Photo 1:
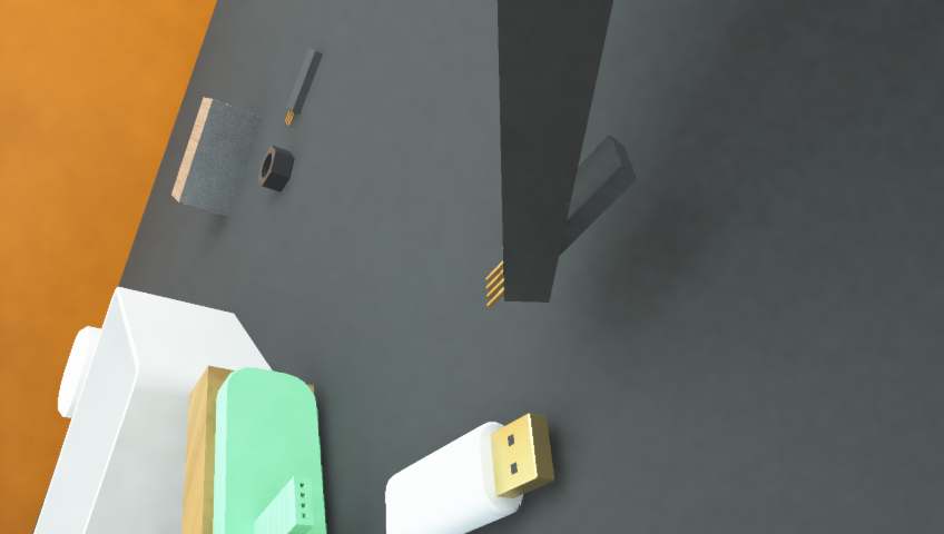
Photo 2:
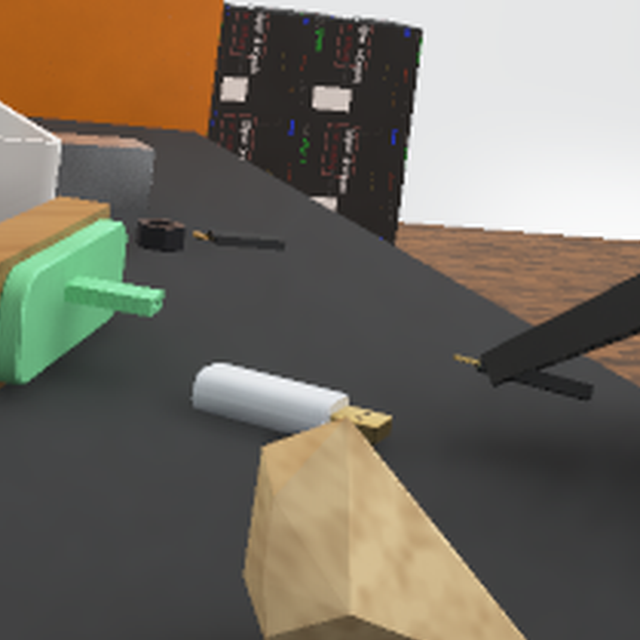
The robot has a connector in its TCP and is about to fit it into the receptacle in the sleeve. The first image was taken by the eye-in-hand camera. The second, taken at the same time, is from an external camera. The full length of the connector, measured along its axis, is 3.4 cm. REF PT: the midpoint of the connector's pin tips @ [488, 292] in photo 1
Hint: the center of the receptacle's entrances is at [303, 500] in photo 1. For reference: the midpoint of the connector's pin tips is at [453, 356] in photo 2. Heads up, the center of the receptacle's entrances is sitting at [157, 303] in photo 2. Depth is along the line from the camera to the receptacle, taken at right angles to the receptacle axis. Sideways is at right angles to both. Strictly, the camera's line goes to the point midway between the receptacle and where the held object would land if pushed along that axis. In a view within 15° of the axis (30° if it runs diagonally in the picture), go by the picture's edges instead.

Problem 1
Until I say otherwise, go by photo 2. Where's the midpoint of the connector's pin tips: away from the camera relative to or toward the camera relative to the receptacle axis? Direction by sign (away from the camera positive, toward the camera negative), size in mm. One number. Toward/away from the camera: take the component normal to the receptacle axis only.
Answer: 0.0
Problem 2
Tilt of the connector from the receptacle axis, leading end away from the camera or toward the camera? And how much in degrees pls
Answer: 4.1° toward
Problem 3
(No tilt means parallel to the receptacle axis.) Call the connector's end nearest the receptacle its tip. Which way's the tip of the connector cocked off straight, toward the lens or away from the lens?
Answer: Toward
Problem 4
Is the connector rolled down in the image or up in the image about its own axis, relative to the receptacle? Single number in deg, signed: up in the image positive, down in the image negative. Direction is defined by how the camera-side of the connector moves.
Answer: +16.1
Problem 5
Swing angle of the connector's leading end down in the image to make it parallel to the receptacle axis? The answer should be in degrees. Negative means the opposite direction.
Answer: +4.9
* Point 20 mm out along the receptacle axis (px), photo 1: [343, 455]
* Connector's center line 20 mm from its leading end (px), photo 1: [563, 216]
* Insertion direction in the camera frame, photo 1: [-0.55, 0.65, 0.53]
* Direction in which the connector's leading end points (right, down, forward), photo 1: [-0.61, 0.65, 0.45]
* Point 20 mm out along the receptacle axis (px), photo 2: [232, 317]
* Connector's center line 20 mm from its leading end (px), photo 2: [533, 378]
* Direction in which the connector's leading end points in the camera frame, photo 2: [-0.96, -0.23, 0.16]
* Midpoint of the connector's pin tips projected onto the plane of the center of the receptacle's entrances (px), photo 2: [157, 303]
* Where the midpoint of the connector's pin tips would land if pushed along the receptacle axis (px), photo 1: [303, 500]
